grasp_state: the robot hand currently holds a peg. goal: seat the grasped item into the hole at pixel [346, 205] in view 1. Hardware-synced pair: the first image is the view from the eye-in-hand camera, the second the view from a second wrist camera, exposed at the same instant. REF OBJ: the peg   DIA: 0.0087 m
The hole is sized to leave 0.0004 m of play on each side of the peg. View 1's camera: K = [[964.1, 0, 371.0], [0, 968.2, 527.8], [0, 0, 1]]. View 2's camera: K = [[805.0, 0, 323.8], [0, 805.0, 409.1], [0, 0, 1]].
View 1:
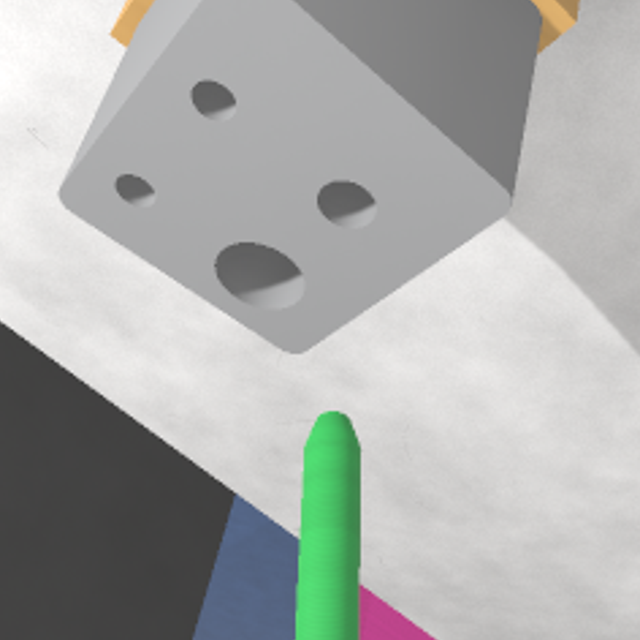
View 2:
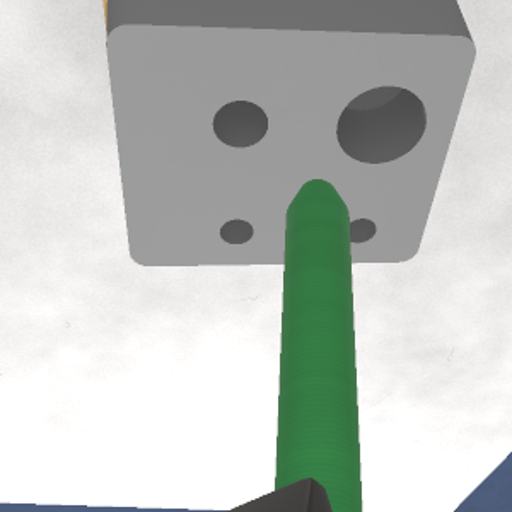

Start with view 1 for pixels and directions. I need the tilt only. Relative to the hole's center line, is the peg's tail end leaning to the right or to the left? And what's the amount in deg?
right, 10°

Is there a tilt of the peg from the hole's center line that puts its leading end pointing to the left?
yes

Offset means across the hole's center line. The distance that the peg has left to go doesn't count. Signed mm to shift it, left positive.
6.6 mm

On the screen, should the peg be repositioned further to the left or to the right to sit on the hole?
It should be repositioned further to the left.

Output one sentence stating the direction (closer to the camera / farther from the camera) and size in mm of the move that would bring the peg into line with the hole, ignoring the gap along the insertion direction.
Move it 12.7 mm closer to the camera.

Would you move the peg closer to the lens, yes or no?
Yes

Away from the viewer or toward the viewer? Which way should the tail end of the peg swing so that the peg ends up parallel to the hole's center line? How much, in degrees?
away, 4°

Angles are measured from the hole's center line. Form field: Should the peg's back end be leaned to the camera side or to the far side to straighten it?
The back end should be leaned 4° to the far side.
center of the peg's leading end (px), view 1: (333, 421)
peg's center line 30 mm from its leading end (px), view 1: (328, 597)
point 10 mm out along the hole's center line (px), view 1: (333, 251)
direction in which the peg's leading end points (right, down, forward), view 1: [0.00, -0.86, 0.51]
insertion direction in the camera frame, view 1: [0.19, -0.86, 0.47]
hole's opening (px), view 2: (240, 124)
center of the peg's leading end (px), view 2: (317, 195)
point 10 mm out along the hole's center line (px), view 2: (245, 163)
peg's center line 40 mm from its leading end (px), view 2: (318, 408)
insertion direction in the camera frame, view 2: [-0.13, -0.83, 0.54]
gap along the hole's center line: 31.4 mm
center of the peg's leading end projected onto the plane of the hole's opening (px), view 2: (292, 63)
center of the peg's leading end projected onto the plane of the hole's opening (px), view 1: (371, 270)
